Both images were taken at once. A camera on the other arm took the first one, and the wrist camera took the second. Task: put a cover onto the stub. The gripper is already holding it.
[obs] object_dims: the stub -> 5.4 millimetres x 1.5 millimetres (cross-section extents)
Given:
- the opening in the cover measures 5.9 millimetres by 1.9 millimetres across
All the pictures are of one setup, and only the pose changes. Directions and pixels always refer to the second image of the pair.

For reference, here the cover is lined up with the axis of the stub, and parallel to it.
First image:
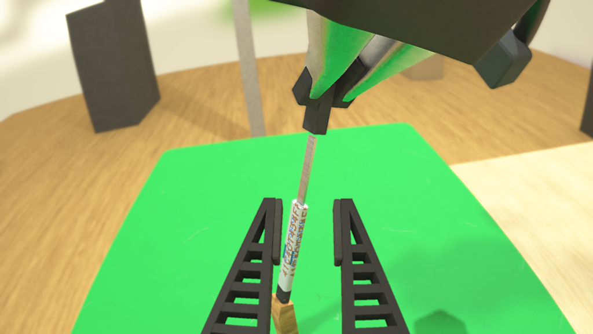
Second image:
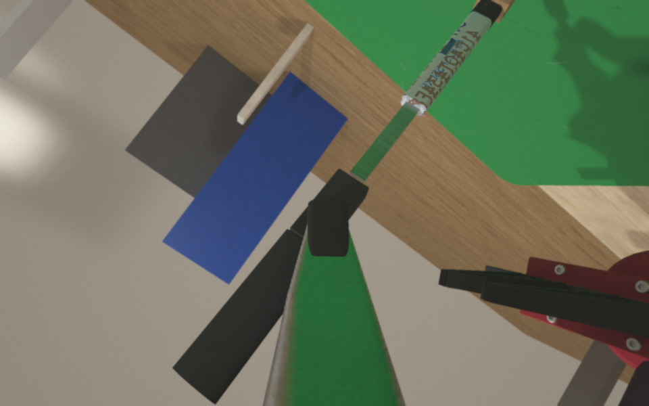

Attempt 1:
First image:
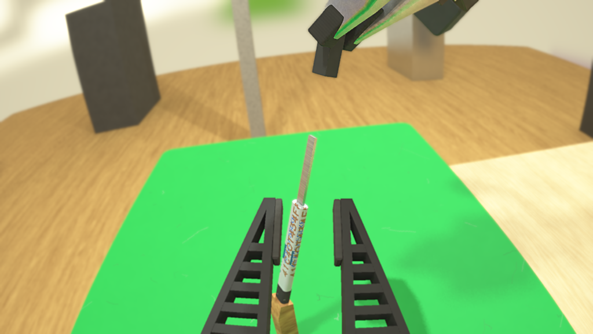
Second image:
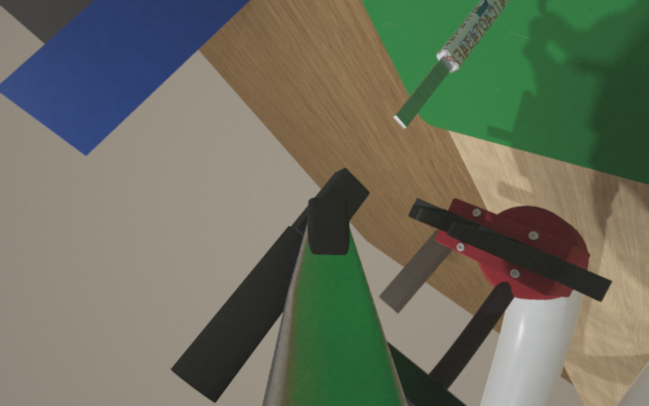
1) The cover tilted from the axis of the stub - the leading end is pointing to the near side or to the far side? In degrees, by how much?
0°
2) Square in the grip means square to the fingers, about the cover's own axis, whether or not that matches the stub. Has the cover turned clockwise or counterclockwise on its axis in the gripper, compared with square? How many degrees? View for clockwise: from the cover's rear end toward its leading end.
26° clockwise
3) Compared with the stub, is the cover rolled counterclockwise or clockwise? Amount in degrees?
0°
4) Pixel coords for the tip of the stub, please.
x=400, y=122
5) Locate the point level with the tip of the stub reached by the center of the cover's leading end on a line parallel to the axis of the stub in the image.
x=399, y=122
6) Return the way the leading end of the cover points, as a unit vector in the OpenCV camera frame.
[0.57, -0.71, 0.40]
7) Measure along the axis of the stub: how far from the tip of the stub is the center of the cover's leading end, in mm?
28.6 mm

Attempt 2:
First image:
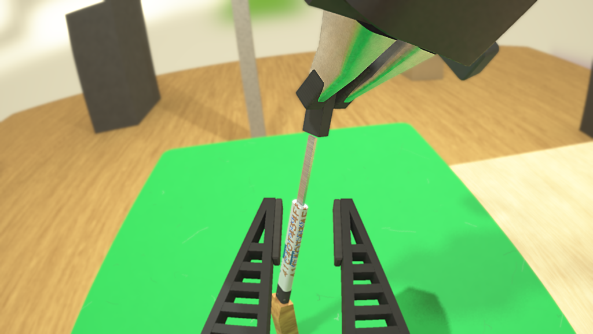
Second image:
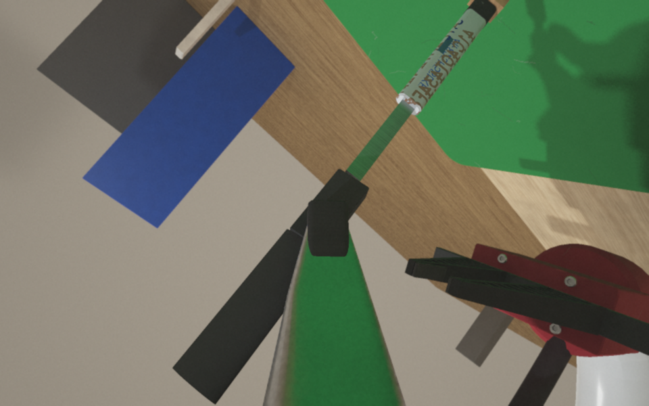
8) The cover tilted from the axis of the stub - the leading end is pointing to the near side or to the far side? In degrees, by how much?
0°
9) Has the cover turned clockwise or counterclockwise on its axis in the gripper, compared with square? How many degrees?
0°
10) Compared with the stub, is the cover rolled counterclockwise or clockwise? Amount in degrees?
13° counterclockwise
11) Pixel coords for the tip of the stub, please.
x=352, y=176
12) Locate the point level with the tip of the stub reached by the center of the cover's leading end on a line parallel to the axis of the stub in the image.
x=355, y=178
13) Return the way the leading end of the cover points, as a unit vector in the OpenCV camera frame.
[0.57, -0.72, 0.40]
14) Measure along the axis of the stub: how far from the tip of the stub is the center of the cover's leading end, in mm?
1.8 mm

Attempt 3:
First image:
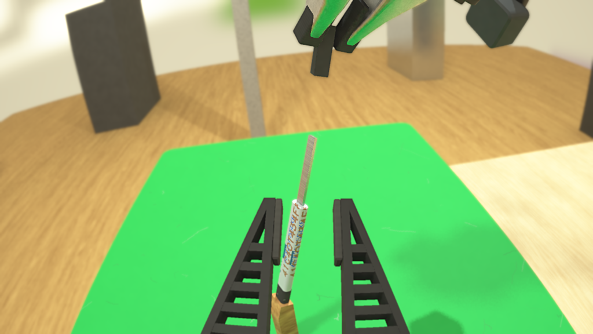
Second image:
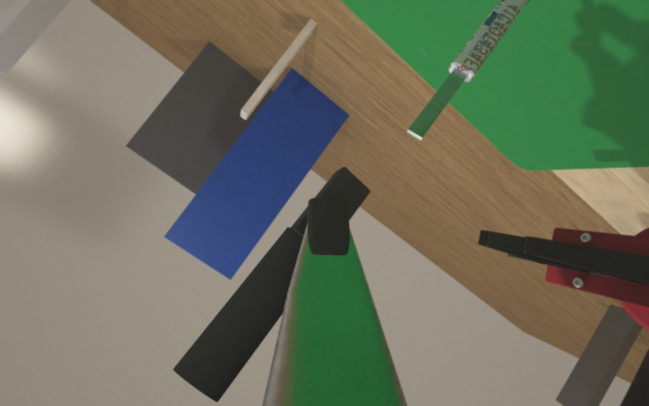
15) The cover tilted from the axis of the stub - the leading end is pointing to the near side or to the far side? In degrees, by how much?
2° to the near side
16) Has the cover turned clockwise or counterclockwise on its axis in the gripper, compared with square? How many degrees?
23° clockwise
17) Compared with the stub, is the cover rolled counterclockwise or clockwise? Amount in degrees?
22° clockwise
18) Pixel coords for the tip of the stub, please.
x=414, y=134
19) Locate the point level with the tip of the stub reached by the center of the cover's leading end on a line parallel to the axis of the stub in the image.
x=399, y=122
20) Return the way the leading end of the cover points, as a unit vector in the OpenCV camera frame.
[0.58, -0.73, 0.36]
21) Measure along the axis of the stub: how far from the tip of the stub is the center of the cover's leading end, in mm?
27.7 mm
